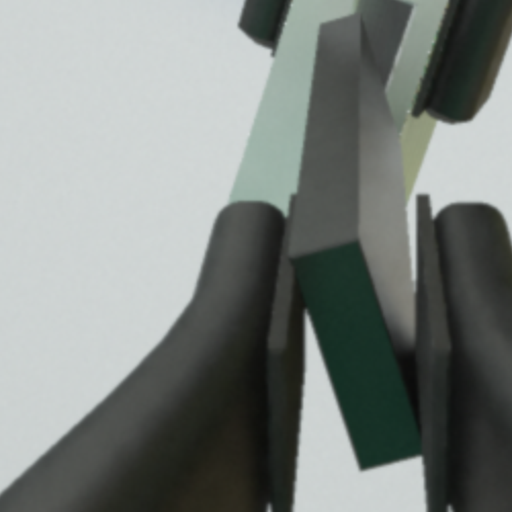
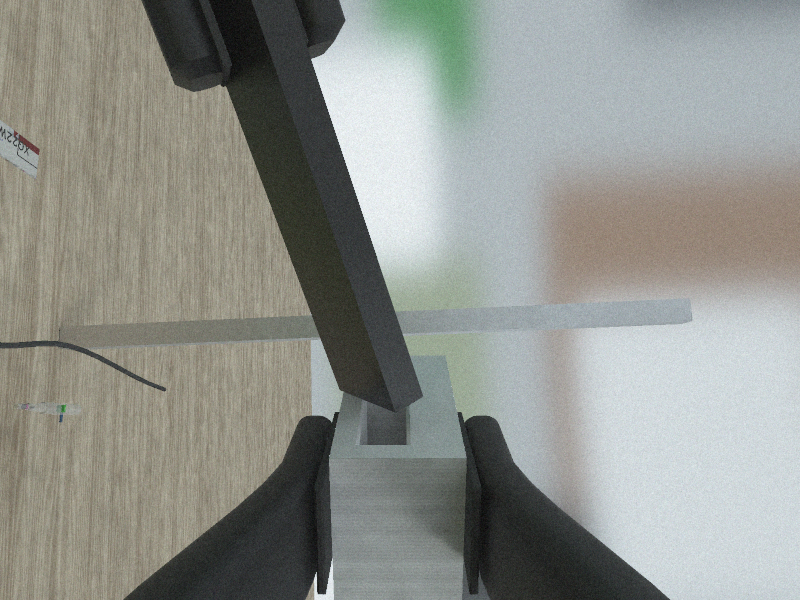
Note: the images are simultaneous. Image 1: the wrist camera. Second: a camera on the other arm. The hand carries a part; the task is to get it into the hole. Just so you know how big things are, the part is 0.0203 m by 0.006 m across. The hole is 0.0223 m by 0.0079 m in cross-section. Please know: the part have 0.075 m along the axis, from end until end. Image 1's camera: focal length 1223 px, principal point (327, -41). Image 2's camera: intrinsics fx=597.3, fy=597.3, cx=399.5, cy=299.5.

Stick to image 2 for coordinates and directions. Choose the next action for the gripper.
Swing the part's tail end 17.5 deg to the right, pivoting on its tip. Roll it 34.8 deg clockwise, as seen from its tail end. Move the part 1 mm to the right and 2 mm toward the viewer. Then guide it straight in.

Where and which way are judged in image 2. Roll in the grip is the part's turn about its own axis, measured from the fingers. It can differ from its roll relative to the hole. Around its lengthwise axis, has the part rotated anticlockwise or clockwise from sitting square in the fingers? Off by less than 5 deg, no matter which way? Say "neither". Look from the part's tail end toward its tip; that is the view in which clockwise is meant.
Anticlockwise
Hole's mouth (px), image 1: (363, 67)
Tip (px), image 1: (360, 84)
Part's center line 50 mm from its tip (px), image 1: (359, 232)
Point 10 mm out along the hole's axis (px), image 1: (342, 81)
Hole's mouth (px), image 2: (384, 412)
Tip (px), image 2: (379, 393)
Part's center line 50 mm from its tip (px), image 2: (283, 122)
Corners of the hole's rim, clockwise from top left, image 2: (366, 387), (406, 387), (407, 443), (359, 443)
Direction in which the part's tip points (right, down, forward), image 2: [0.30, 0.92, 0.26]
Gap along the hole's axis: 3 mm
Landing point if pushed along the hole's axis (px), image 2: (379, 409)
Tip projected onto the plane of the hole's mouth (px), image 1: (366, 79)
